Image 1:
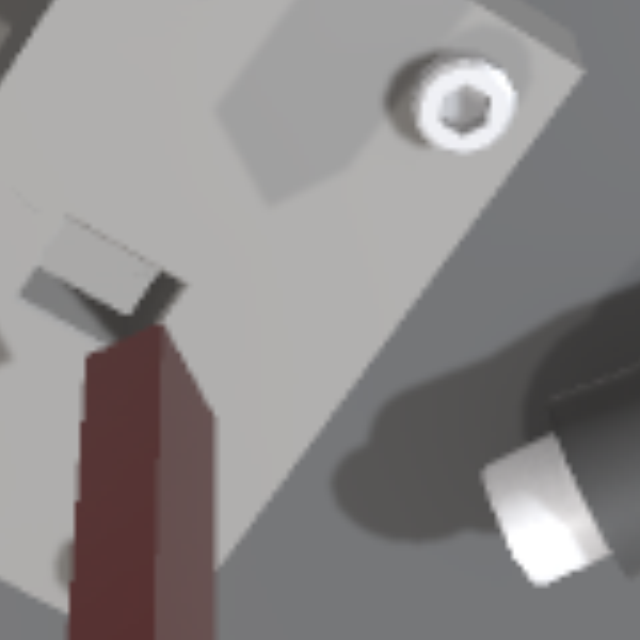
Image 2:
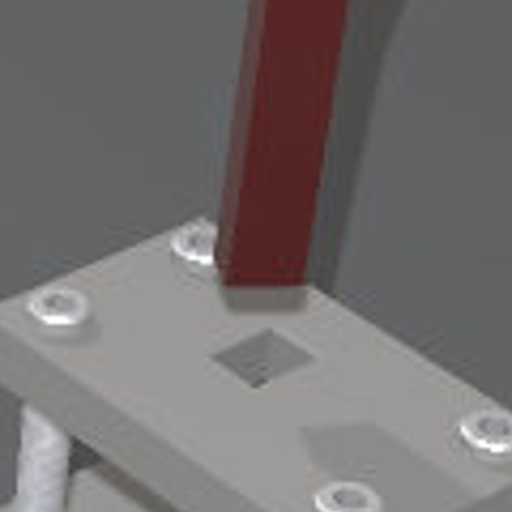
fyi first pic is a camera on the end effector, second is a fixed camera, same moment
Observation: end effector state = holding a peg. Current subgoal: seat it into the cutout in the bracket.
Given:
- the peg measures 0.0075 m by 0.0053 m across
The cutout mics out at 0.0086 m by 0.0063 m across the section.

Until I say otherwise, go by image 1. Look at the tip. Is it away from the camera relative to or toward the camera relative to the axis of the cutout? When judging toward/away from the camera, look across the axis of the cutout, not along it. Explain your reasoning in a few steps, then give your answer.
Image 1: tip at (151, 386), cutout at (99, 291)
Image 2: tip at (257, 274), cutout at (263, 355)
Let g be the gap along the axis, d the offset away from image 1's camera, and s the offset to the right in image 1
s ≈ 3.0 mm
In image 1 it looks 5.9 mm out along the axis: 0.44 g + 0.9 d - 0.01 s = 5.9
In image 2 it looks 7.5 mm out along the axis: 0.83 g + 0.06 d - 0.55 s = 7.5
Solving: g = 10.9 mm, d = 1.2 mm
=> away

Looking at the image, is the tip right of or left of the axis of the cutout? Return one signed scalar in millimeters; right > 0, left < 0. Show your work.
Tip at (151, 386), cutout at (99, 291)
Gap along the axis ≈ 10.9 mm
Pushed straight in, it lands at (147, 308)
Its miss has a component of 47.3 px right
Scale that way ≈ 15.5 px/mm
Offset = 47.3 / 15.5 = 3.1 mm
=> 3.1

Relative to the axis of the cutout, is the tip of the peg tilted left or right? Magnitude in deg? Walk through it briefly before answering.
Tip at (151, 386)
20 mm back along its center line: (146, 549)
If it were straight, that would be at (160, 549)
The difference has a component of 13.6 px left
At about 17.48 px/mm, that's 13.6 / 17.48 = 0.8 mm
Its back end leans asin(0.8 / 20) = 2° that way, so its tip points right
=> right, 2°

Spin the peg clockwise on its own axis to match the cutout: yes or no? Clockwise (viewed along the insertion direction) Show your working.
Across its tip, its midline runs from (113, 403) to (189, 369)
Matched to the cutout, that would run from (129, 418) to (174, 354)
So it's rolled about 31° clockwise
=> no
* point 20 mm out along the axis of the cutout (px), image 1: (103, 439)
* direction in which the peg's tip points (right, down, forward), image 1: [0.00, -0.58, 0.82]
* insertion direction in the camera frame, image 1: [-0.04, -0.58, 0.82]
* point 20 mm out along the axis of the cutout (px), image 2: (289, 178)
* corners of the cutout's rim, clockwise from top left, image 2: (209, 354), (272, 325), (318, 355), (255, 384)
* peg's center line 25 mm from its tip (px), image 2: (293, 36)
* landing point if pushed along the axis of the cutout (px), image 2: (244, 369)
